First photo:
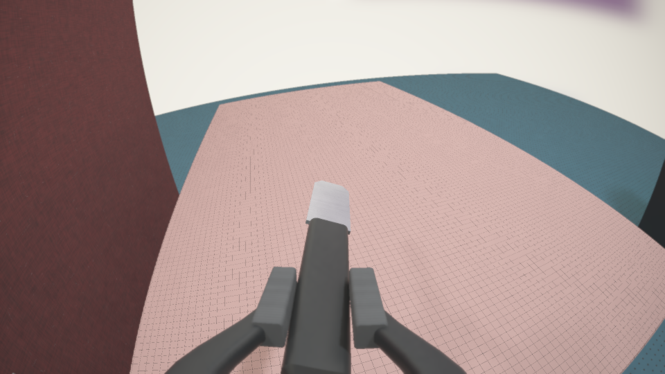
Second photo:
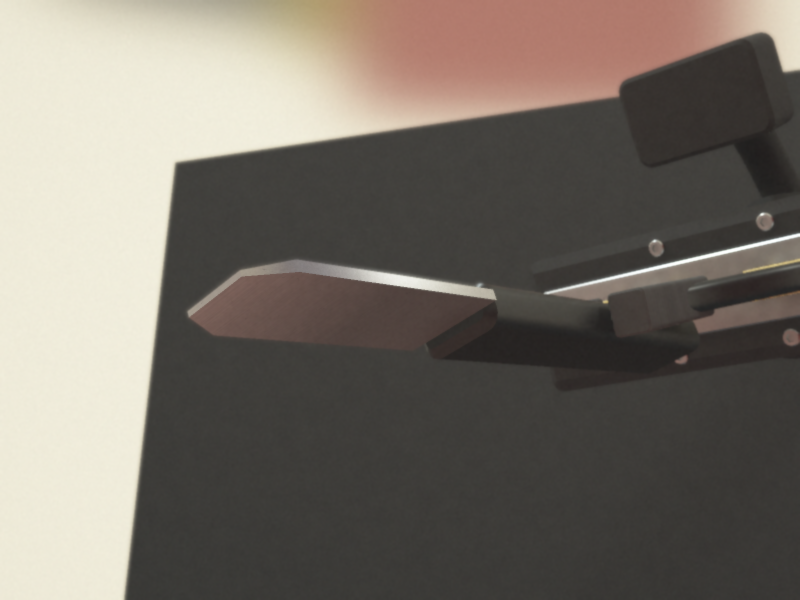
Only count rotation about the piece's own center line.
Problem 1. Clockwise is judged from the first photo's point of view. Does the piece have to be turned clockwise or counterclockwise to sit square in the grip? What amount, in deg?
counterclockwise, 16°
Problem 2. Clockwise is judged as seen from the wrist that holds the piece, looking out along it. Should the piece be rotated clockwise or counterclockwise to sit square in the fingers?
counterclockwise
